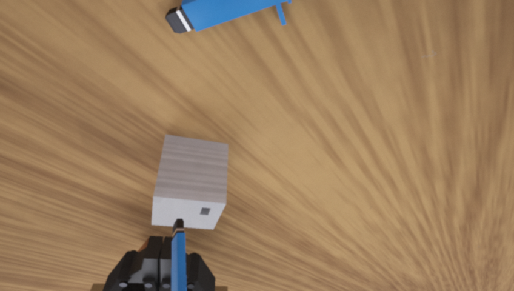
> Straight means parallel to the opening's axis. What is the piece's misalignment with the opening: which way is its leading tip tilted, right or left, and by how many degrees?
Left, 7.7 degrees

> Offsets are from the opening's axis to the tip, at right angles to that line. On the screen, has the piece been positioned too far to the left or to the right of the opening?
It has been positioned too far to the left.

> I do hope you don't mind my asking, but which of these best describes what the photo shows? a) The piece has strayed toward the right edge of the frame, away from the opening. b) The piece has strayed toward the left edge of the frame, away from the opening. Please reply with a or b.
b

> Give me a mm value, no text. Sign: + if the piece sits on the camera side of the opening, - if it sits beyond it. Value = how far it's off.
6.0

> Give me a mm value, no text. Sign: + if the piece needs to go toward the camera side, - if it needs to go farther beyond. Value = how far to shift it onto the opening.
-6.0
